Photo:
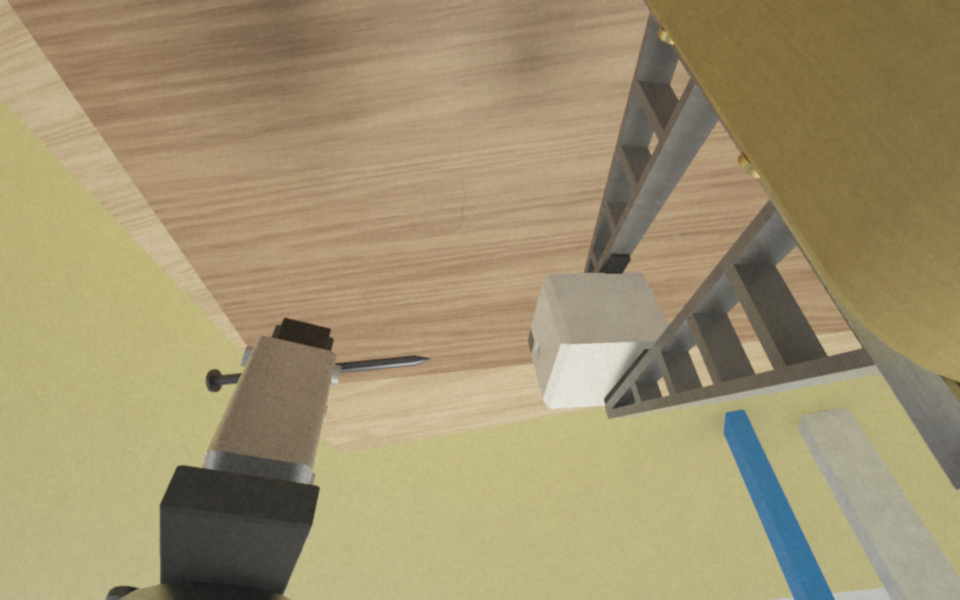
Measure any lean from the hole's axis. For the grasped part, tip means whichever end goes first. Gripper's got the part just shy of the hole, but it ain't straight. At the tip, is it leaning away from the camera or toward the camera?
Toward

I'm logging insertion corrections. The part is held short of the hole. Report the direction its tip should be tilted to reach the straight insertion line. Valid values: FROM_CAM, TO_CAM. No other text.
FROM_CAM

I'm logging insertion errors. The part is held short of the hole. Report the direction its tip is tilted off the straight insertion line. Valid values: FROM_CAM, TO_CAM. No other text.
TO_CAM

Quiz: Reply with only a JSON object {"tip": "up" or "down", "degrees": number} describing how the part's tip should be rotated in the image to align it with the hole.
{"tip": "down", "degrees": 3}

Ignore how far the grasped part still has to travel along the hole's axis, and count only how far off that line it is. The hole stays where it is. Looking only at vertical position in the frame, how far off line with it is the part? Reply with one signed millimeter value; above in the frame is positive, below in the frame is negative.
-0.9 mm

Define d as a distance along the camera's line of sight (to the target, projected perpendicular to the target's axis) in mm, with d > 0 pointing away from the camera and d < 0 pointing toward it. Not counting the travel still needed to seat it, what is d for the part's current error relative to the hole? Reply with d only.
2.2

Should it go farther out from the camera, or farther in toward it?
Farther in toward the camera, 2.2 mm.
